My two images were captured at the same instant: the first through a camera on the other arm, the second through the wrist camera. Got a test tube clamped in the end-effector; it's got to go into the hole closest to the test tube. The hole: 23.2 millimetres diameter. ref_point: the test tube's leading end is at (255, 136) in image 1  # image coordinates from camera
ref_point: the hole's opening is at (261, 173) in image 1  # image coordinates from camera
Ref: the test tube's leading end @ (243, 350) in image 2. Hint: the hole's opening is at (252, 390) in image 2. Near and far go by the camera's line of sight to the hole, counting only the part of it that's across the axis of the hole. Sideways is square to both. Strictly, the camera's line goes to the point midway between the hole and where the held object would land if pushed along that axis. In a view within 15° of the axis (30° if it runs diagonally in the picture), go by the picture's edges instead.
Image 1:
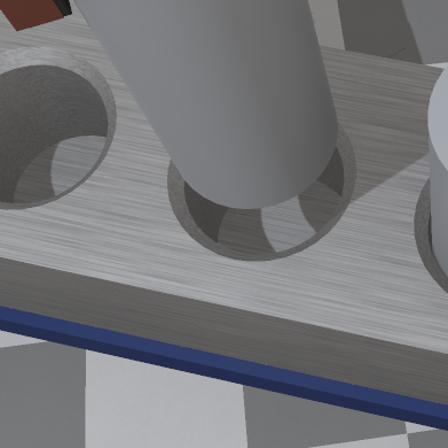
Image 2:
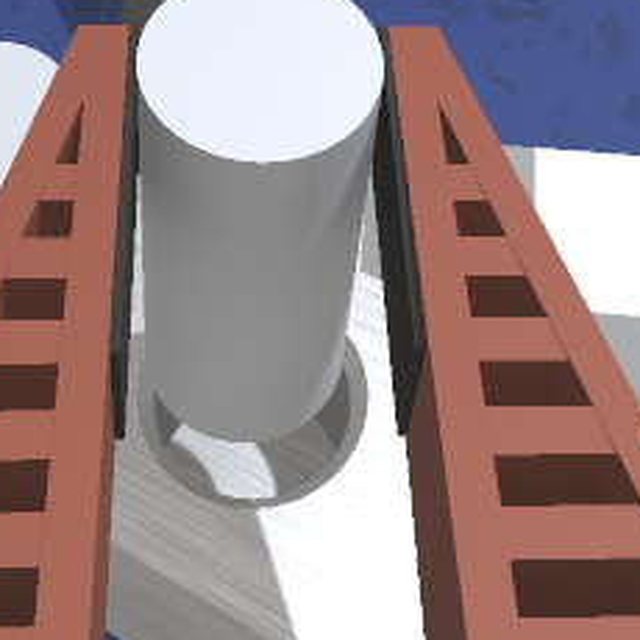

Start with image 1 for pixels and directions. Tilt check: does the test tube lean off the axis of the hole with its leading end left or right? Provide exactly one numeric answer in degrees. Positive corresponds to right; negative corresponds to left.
1
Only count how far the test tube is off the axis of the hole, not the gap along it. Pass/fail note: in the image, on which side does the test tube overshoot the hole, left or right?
Right
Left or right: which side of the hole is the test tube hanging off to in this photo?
right
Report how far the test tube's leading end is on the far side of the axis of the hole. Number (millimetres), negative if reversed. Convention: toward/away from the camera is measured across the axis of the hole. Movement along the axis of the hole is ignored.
0.1
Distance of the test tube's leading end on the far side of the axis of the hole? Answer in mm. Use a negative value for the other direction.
0.1
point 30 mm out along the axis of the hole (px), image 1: (212, 45)
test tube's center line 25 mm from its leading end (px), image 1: (206, 17)
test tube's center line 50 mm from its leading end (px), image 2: (260, 62)
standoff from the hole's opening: 9.5 mm
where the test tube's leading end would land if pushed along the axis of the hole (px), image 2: (243, 392)
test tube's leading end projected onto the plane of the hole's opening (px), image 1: (268, 170)
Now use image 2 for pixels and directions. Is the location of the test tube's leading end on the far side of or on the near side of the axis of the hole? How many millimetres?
near side, 0.2 mm
